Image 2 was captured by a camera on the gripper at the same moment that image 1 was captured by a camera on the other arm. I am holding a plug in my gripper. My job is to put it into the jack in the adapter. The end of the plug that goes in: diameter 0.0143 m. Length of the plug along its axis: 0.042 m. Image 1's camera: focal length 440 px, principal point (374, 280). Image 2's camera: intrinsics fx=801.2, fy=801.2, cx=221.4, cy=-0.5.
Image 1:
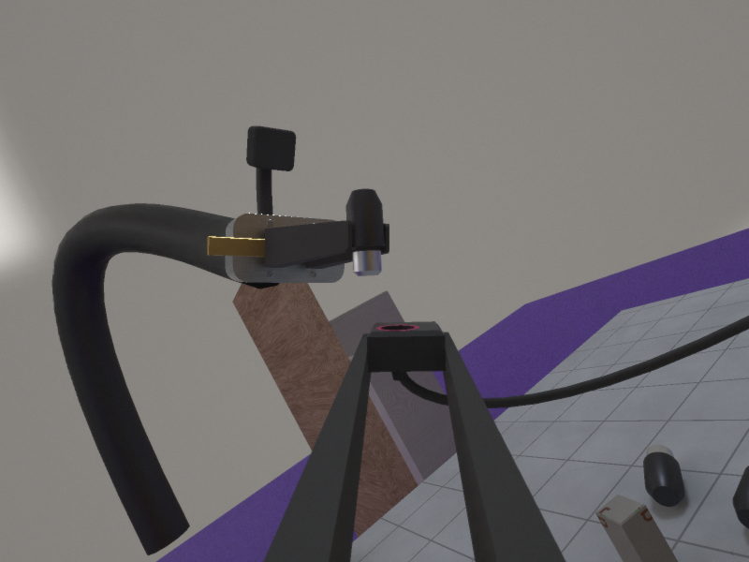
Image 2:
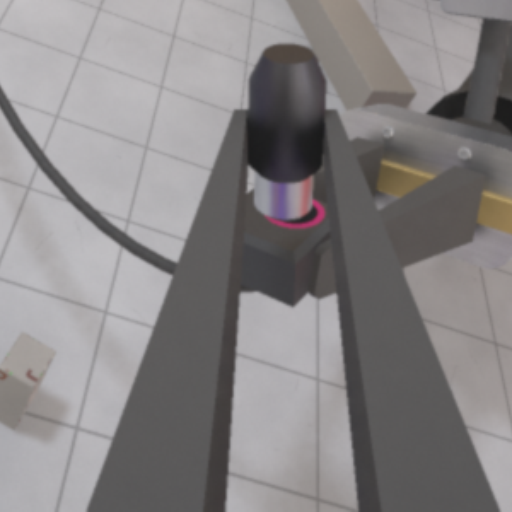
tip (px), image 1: (367, 275)
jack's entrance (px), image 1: (397, 327)
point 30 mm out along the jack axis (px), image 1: (395, 256)
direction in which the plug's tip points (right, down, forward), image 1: [0.05, 1.00, -0.02]
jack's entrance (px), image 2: (293, 210)
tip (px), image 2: (282, 209)
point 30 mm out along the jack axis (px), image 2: (297, 118)
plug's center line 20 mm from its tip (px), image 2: (285, 138)
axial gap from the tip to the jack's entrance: 22 mm
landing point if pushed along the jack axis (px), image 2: (279, 284)
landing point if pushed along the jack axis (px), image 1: (369, 319)
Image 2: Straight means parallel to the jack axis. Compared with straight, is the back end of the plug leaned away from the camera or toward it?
Toward the camera
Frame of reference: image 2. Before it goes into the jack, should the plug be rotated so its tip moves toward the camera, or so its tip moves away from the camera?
It should be rotated so its tip moves toward the camera.
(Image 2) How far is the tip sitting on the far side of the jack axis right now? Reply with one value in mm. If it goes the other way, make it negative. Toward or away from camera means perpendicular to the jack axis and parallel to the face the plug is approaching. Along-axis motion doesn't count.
-35
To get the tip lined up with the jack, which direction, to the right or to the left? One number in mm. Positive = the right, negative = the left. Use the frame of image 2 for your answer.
3
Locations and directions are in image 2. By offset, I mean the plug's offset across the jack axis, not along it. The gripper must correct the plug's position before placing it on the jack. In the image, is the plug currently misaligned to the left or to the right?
To the left
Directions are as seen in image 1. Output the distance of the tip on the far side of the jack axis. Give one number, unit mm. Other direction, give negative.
33
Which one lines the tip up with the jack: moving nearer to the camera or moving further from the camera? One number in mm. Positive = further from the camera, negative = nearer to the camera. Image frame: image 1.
-33
